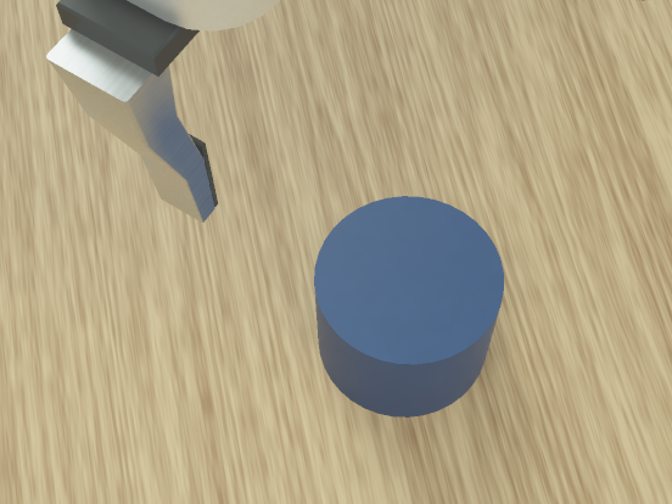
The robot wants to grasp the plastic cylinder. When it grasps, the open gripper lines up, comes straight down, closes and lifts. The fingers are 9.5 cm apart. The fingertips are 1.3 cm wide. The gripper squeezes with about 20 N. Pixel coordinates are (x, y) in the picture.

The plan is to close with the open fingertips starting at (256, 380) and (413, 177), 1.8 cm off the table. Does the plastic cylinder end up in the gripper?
No
